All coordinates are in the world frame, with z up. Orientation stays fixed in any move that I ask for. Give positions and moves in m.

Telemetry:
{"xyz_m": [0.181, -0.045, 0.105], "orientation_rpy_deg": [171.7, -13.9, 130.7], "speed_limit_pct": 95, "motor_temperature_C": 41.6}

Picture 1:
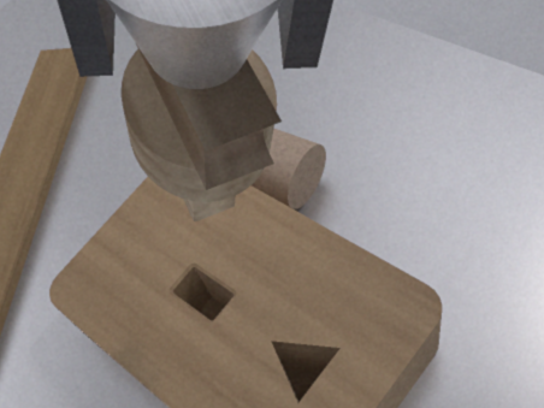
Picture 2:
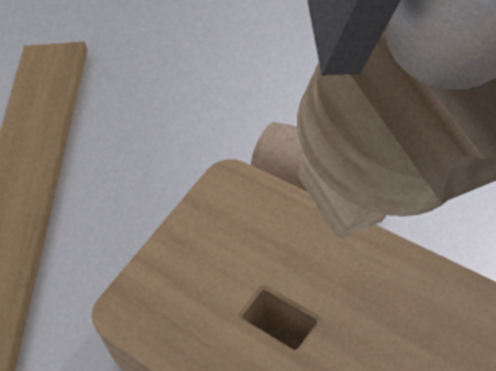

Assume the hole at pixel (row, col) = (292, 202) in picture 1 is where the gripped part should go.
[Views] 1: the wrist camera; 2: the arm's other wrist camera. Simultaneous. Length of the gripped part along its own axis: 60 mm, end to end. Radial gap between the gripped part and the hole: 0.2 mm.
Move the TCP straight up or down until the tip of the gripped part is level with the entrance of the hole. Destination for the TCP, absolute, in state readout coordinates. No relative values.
[0.181, -0.045, 0.061]
